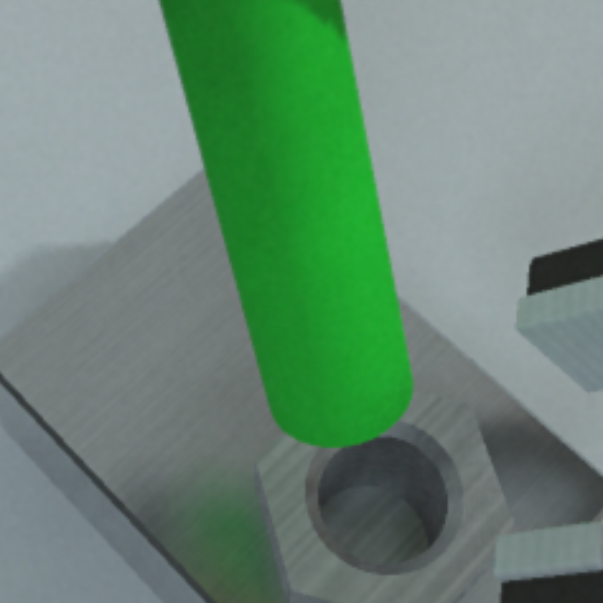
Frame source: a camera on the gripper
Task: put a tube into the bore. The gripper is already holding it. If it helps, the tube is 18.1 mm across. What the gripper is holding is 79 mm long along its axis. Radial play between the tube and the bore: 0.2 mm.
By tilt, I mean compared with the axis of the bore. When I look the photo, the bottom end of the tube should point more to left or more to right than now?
left
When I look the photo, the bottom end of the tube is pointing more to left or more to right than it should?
right
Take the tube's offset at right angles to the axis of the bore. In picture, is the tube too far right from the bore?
No
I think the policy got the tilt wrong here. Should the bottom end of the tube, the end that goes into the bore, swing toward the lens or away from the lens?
away
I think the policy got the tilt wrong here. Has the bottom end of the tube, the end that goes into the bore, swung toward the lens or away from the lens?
toward
